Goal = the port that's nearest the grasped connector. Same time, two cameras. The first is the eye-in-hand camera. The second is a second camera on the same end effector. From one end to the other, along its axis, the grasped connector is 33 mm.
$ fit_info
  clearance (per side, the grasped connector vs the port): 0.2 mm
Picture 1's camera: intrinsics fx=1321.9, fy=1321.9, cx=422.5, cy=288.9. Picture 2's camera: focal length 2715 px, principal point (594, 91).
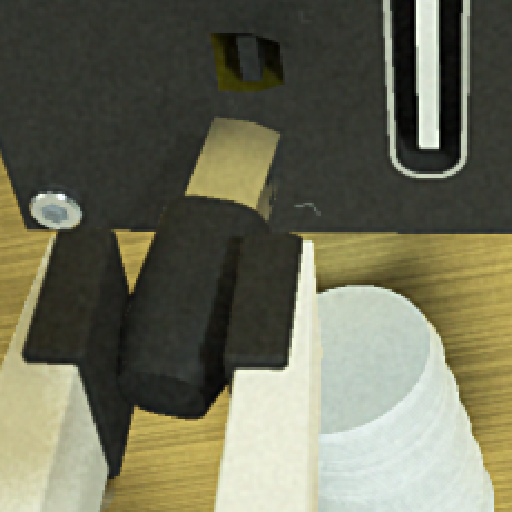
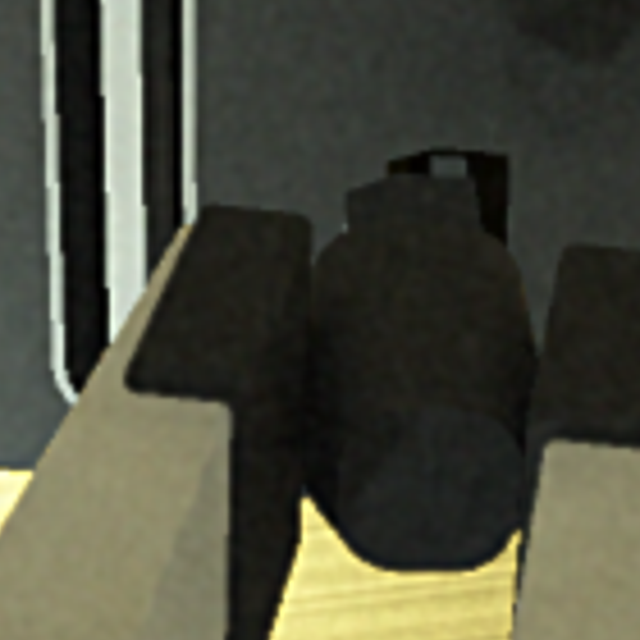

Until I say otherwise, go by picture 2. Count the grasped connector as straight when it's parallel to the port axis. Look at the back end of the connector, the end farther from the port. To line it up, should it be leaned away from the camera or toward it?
Away

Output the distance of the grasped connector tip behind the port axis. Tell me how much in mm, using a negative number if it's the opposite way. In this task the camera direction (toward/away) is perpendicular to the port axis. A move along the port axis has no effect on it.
-3

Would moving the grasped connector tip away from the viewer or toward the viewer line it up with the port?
Away

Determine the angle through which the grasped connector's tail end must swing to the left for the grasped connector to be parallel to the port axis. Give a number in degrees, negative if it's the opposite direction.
8

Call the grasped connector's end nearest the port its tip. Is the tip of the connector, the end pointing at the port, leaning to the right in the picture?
No
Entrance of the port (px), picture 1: (248, 63)
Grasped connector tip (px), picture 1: (252, 143)
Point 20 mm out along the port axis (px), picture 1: (226, 185)
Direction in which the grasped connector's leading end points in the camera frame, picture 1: [0.20, -0.81, 0.55]
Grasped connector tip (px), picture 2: (405, 237)
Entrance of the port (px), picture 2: (446, 209)
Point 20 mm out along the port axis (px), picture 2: (398, 376)
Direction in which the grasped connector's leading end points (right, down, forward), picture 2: [-0.10, -0.31, 0.94]
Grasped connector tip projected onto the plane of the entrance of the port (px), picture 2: (429, 160)
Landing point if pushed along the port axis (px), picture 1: (261, 85)

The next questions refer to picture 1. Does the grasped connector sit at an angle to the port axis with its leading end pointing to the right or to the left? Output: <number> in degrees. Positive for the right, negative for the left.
8

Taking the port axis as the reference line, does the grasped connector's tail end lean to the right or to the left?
Left
